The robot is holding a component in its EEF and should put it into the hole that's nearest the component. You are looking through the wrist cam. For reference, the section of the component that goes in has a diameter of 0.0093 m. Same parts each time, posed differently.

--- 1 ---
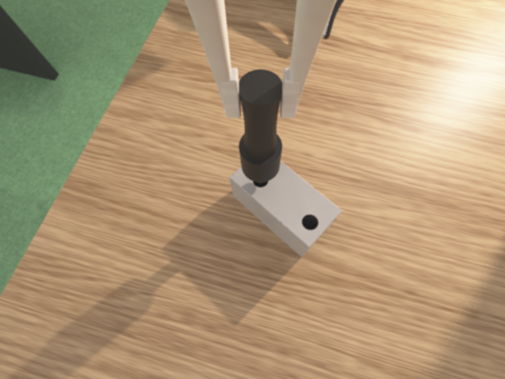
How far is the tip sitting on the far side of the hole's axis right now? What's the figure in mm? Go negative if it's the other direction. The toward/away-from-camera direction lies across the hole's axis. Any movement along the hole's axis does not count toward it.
0.0

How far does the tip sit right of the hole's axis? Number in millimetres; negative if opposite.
0.0

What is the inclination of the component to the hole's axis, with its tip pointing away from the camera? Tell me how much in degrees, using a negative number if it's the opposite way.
0

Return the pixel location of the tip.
(260, 177)

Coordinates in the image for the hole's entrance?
(260, 180)

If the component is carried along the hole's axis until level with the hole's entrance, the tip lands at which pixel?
(260, 180)

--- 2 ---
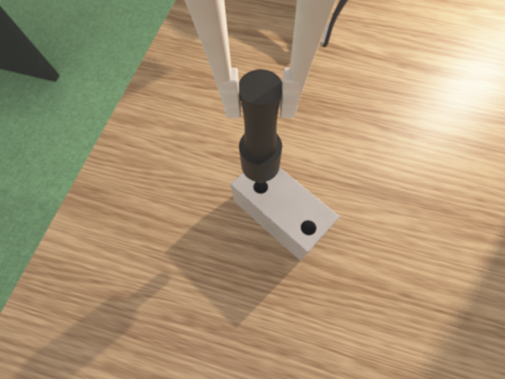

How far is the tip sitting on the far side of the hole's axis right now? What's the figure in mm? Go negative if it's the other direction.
1.6

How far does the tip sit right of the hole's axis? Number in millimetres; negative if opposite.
-0.1

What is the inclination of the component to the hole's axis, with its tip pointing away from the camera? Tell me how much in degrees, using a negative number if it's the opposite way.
0

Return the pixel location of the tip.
(260, 177)

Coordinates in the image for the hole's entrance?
(260, 186)

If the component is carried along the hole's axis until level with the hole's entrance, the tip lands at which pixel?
(260, 184)

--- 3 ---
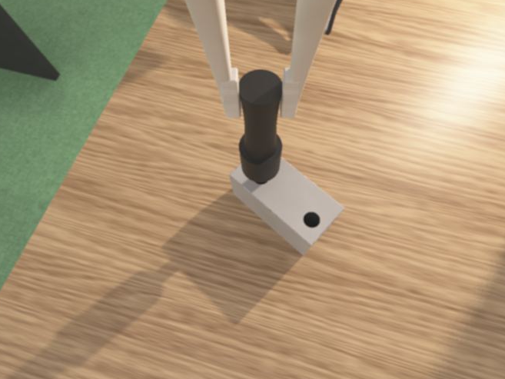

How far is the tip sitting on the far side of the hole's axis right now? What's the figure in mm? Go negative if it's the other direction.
-0.4

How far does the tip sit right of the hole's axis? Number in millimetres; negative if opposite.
-0.4

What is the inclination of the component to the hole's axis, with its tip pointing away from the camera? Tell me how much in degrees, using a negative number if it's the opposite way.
0

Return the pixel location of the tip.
(260, 177)

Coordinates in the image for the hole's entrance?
(261, 177)

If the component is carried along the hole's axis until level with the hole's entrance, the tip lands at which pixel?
(260, 177)

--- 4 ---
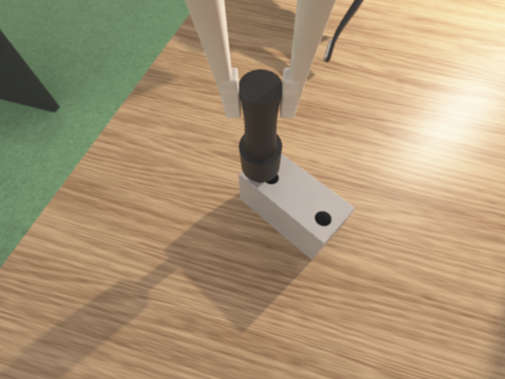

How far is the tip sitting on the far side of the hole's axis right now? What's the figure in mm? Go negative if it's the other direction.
-0.9

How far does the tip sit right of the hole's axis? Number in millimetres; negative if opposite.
-7.0

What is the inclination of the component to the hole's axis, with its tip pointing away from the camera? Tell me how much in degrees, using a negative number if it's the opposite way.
8

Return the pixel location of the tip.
(260, 177)

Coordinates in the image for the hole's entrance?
(271, 177)

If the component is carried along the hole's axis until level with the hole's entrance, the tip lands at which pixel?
(260, 177)

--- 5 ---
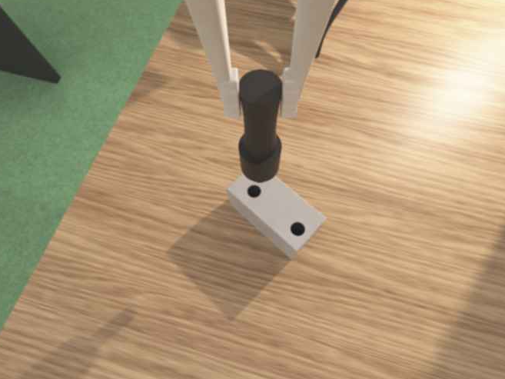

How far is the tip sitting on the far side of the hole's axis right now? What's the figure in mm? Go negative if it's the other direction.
-2.2

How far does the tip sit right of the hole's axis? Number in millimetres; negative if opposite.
4.4

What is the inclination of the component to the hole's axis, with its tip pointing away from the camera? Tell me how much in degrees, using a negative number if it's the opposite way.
0

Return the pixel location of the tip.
(259, 177)

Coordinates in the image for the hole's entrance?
(254, 191)

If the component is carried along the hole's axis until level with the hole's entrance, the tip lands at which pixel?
(259, 193)

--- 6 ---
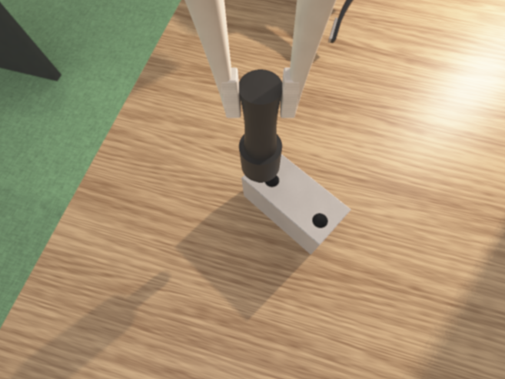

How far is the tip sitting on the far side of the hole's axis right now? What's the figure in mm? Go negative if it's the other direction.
-3.6

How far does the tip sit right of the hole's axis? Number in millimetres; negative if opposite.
-7.9

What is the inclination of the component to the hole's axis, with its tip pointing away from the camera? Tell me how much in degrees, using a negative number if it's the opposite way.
0

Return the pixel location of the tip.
(260, 177)

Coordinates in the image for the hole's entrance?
(271, 180)

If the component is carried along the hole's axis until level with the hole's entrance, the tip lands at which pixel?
(260, 184)

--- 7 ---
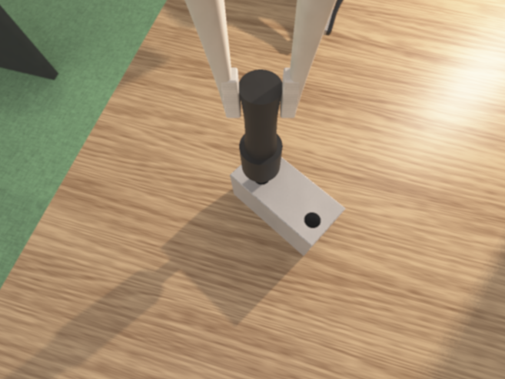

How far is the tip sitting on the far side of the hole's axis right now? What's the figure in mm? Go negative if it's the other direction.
-0.1

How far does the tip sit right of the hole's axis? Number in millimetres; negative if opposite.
-0.6

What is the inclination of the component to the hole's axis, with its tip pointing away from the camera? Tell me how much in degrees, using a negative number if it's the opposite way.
0

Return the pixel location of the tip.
(261, 177)

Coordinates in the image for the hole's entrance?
(261, 177)

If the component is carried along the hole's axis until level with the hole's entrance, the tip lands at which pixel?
(261, 177)

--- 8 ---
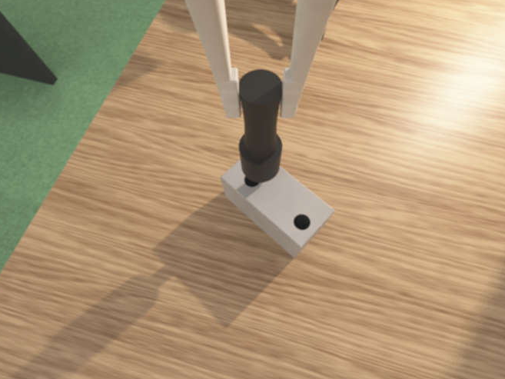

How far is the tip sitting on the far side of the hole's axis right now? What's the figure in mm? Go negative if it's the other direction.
0.6

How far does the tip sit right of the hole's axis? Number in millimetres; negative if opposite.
5.7

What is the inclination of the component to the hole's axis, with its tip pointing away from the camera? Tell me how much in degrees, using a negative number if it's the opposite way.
1

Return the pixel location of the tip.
(260, 177)

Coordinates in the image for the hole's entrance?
(252, 179)

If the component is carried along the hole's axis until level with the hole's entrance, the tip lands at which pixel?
(260, 178)
